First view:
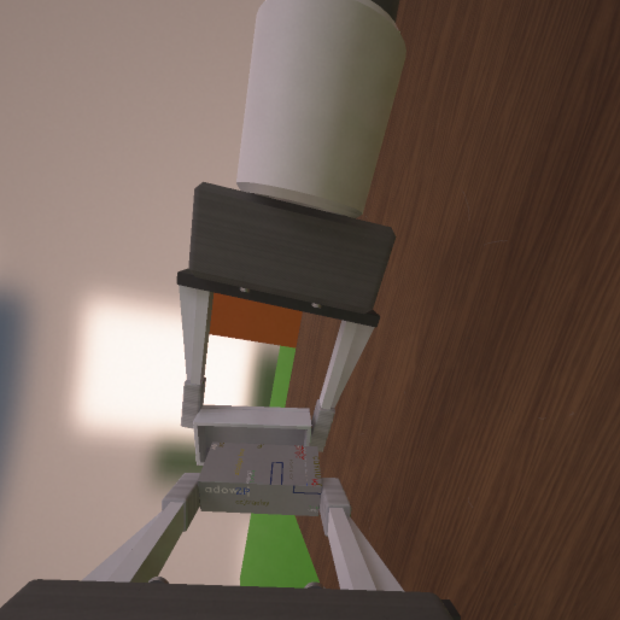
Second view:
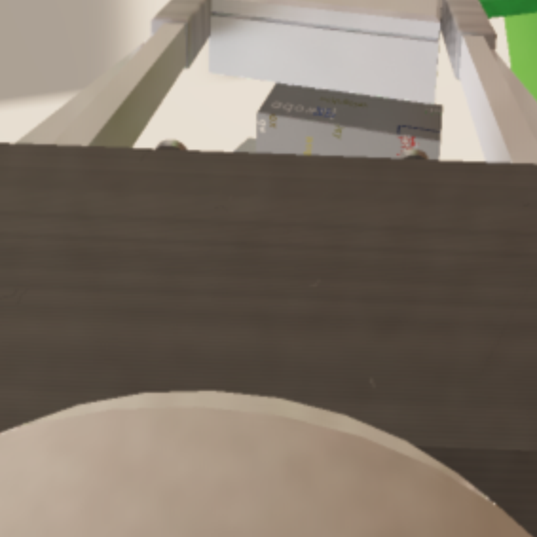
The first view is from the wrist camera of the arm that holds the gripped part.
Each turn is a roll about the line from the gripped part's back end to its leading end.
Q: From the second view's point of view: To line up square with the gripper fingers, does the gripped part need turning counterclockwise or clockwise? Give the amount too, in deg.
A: 0.0 degrees
